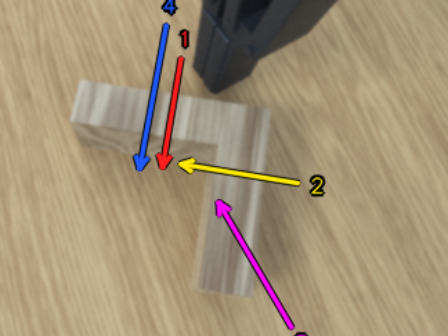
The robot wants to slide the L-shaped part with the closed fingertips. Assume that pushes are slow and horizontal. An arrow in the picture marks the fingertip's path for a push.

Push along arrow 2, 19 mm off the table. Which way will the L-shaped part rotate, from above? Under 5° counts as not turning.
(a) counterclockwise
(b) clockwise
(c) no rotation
c

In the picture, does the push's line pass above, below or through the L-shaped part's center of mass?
Through it

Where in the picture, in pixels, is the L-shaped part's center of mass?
(192, 166)
